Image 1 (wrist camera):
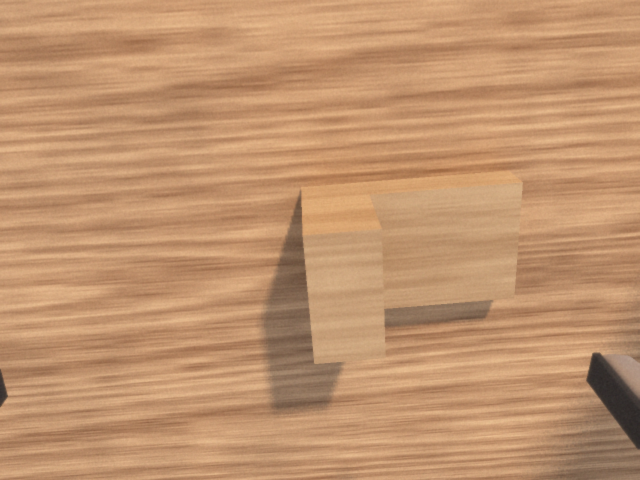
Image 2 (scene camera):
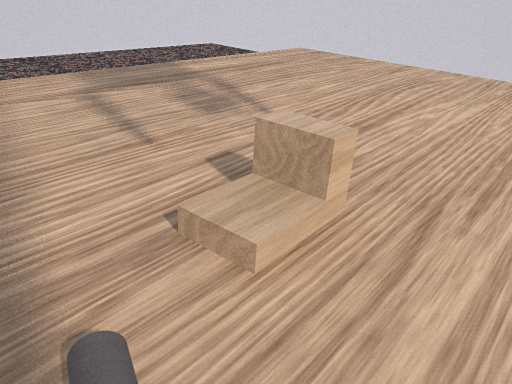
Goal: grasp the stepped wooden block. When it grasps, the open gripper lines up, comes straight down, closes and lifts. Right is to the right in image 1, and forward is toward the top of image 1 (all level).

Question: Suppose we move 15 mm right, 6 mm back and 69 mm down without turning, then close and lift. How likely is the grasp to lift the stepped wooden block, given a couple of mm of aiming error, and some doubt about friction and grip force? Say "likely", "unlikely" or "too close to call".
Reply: likely

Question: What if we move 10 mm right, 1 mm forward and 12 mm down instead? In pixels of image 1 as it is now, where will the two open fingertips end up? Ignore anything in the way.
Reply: [81, 339] and [610, 327]

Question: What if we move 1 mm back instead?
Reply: [6, 384] and [587, 369]

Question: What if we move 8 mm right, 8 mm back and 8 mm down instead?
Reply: [74, 385] and [601, 371]
